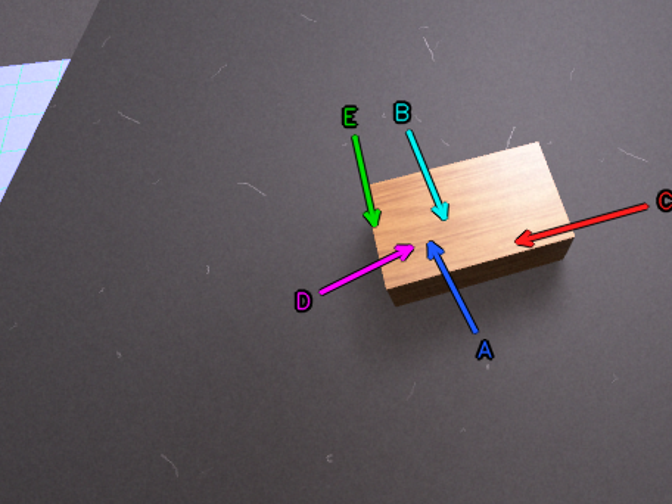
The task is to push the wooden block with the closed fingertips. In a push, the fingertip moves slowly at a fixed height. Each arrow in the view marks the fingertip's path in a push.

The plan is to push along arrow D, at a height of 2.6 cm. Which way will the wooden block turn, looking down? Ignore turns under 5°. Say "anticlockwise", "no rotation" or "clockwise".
no rotation
